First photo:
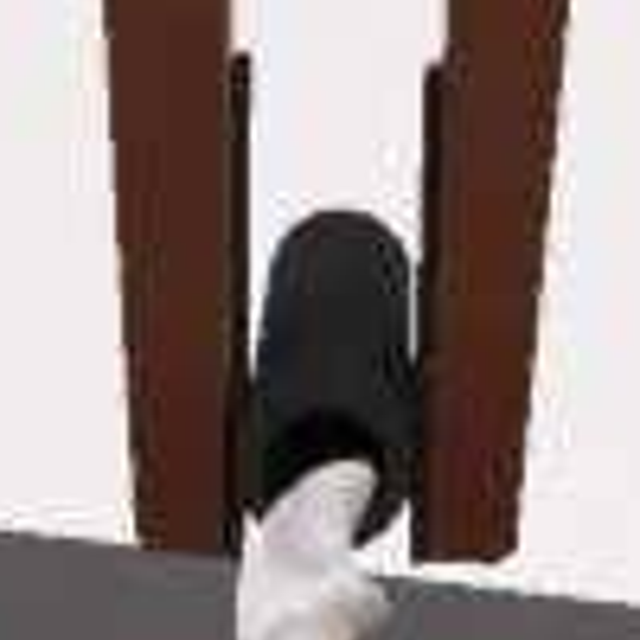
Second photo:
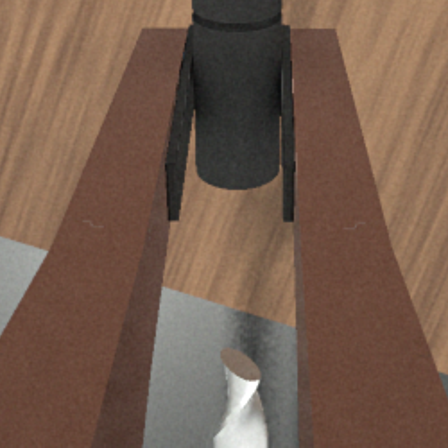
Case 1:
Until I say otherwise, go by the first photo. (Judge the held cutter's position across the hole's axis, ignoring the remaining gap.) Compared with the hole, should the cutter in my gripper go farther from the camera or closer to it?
It should go farther from the camera.
